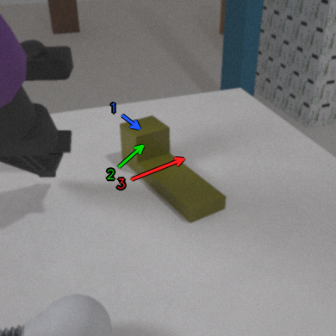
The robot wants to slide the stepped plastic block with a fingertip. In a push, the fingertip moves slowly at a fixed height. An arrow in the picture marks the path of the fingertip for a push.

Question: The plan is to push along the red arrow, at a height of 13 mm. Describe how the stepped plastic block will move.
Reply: It slides, and turns counterclockwise by about 45° (seen from above).
